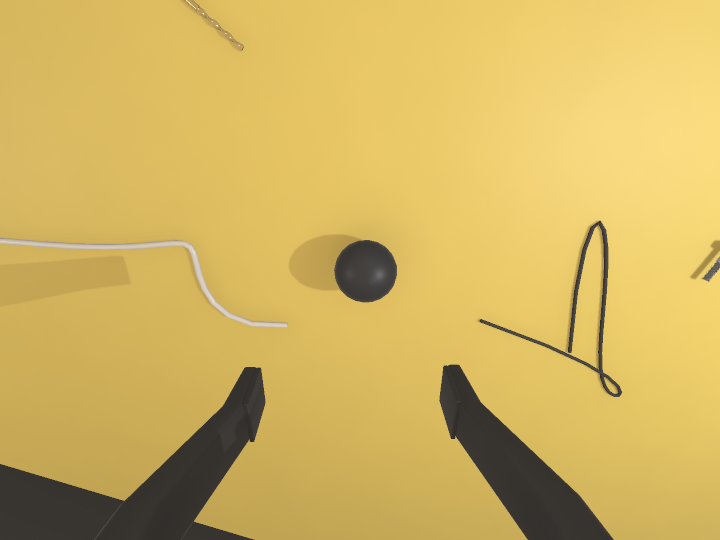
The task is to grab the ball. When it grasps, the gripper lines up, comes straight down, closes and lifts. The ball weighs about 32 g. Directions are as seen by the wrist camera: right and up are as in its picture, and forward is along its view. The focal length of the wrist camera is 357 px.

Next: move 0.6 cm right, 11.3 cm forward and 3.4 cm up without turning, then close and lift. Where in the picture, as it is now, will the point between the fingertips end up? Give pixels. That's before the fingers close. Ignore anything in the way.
(364, 283)

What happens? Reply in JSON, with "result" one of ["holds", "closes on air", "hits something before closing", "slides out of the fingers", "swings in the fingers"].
{"result": "slides out of the fingers"}
